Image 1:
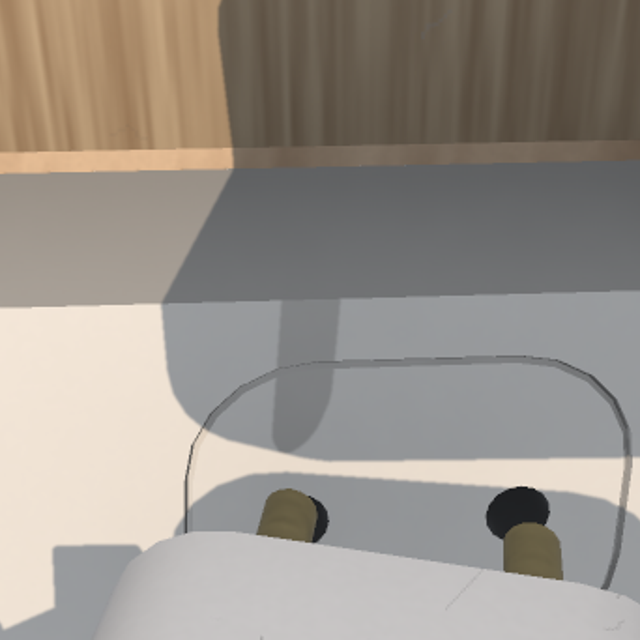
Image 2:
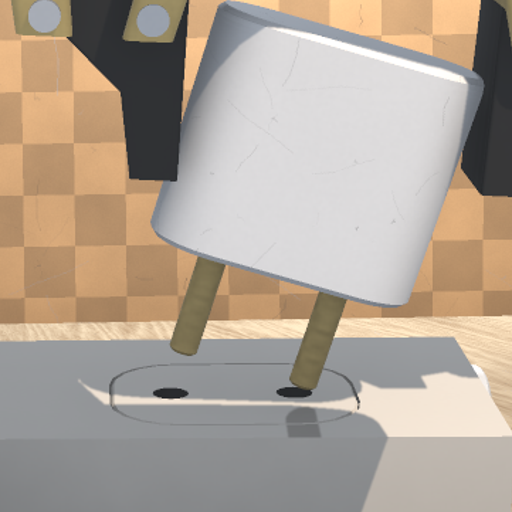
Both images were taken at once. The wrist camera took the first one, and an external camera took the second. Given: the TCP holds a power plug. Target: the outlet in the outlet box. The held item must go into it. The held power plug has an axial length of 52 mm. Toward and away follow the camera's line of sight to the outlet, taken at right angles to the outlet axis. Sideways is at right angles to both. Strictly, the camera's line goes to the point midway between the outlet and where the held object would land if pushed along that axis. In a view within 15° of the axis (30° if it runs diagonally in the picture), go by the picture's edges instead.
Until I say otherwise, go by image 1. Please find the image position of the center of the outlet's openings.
(407,518)
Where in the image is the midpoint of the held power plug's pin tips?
(409,525)
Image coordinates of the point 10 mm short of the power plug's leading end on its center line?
(400,607)
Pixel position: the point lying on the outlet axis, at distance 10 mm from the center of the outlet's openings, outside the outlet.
(438,597)
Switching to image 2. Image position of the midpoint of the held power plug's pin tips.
(242,368)
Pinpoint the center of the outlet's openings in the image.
(232,392)
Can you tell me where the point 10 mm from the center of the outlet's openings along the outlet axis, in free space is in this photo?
(232,330)
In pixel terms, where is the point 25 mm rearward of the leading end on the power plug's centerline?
(293,214)
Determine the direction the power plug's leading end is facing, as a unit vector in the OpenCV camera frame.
[-0.27, 0.92, 0.28]
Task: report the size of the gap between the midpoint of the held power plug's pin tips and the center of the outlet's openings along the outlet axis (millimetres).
4.8
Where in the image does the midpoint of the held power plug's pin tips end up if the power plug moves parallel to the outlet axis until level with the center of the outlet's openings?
(241,398)
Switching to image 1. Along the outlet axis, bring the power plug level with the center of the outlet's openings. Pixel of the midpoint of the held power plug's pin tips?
(395,489)
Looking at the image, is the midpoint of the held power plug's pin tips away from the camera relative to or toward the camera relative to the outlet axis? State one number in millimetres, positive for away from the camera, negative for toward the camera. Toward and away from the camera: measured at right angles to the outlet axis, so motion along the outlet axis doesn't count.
-3.1
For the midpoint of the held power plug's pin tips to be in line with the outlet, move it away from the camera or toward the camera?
Away
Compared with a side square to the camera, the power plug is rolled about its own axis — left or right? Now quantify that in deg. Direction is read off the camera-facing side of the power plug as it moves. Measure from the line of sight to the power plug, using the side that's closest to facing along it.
1° left
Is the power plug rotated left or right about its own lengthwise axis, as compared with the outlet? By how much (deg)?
0°
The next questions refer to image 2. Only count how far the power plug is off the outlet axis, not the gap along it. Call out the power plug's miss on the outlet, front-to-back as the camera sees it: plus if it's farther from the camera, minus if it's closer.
-2.8 mm
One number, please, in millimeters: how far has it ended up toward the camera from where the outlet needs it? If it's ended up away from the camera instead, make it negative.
+2.8 mm
